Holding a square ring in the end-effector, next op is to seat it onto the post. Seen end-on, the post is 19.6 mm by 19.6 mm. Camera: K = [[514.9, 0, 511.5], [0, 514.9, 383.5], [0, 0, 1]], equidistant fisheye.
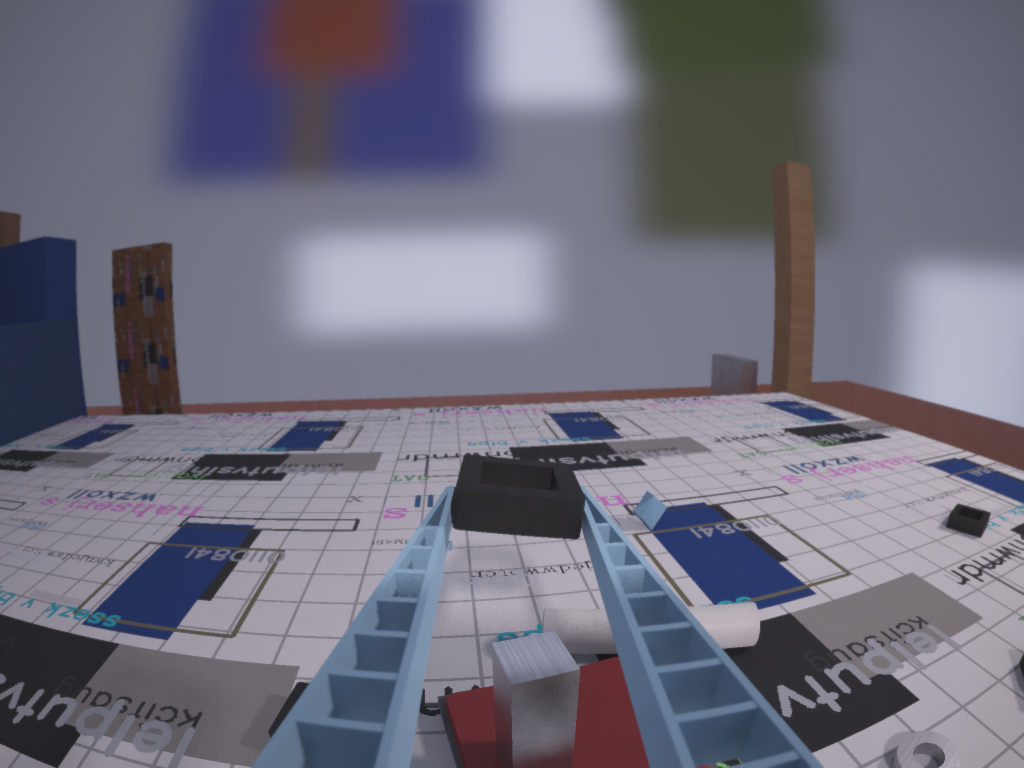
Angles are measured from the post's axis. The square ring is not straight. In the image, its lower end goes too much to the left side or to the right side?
left
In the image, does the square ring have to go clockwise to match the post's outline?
No.
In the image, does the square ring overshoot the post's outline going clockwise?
Yes.
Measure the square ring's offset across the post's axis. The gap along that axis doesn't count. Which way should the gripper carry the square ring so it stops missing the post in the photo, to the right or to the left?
It should carry it to the right.
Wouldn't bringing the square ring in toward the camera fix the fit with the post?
Yes
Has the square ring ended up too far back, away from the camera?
Yes
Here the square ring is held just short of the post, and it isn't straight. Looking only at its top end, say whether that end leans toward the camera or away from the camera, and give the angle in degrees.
Away from the camera, 1.9°
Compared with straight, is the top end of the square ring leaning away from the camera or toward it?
Away
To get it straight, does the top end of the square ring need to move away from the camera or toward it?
Toward
